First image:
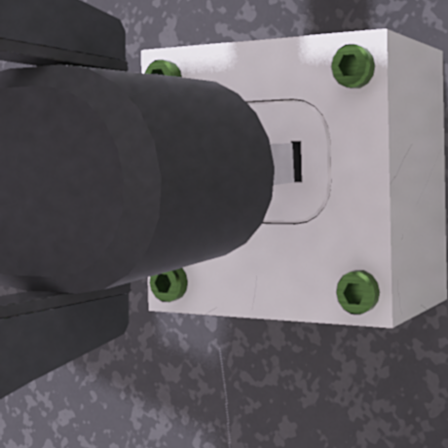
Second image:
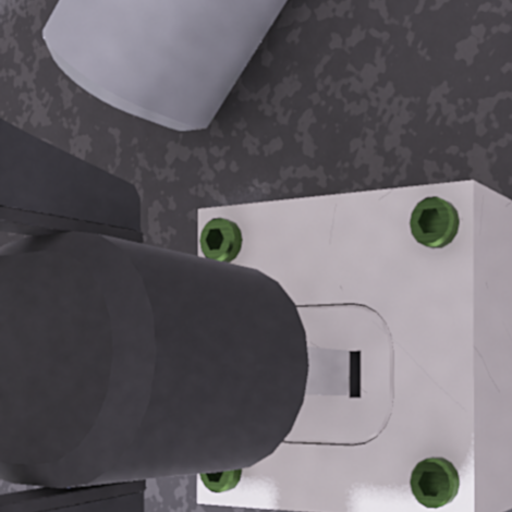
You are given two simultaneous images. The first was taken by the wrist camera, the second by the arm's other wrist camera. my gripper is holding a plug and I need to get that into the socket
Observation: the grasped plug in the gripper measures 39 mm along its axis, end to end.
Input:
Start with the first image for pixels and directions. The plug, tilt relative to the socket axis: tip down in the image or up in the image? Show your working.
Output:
Tip at (256,163)
30 mm back along its center line: (98,176)
If it were straight, that would be at (89,165)
The difference has a component of 10.9 px down in the image
At about 8.35 px/mm, that's 10.9 / 8.35 = 1.3 mm
Its back end leans asin(1.3 / 30) = 2° that way, so its tip points up in the image
=> up

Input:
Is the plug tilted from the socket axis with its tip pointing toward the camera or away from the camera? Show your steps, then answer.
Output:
If it were straight, the plug would be seen about 39° from end-on
It's seen about 36° from end-on
Its back end leans 39 - 36 = 3° toward the camera, so its tip points away from the camera
=> away
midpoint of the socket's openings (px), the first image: (263,162)
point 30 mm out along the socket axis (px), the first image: (103,163)
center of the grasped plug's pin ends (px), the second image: (310,373)
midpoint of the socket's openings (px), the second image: (318,374)
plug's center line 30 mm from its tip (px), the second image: (112,362)
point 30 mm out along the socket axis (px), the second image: (136,376)
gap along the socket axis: 1.9 mm
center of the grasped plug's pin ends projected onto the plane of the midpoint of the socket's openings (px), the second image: (318,373)
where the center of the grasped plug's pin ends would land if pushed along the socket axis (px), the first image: (263,163)

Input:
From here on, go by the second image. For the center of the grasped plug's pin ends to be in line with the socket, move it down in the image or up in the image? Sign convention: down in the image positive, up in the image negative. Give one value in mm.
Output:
+0.2
